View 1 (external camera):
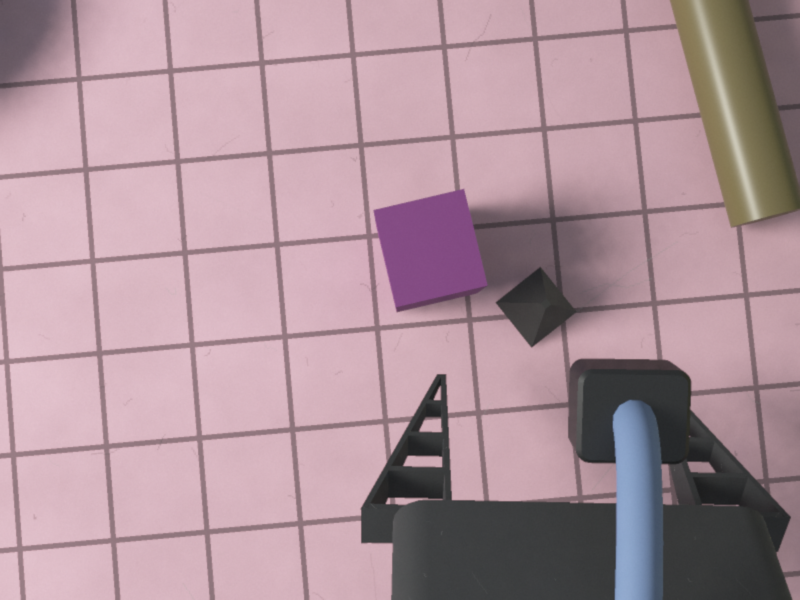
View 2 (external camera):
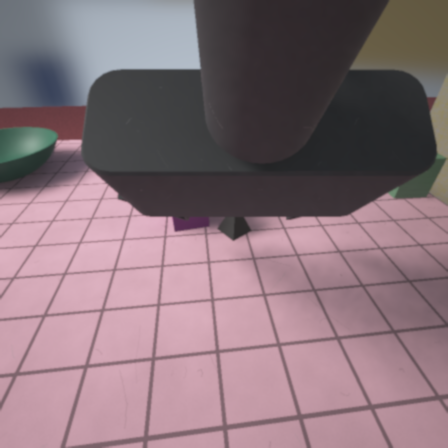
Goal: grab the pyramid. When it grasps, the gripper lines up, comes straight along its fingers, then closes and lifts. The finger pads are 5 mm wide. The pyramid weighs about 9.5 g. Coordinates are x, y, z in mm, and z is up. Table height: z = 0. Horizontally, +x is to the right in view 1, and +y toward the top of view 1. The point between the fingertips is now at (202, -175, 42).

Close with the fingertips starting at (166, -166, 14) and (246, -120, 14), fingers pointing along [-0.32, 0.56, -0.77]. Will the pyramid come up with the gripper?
Yes.
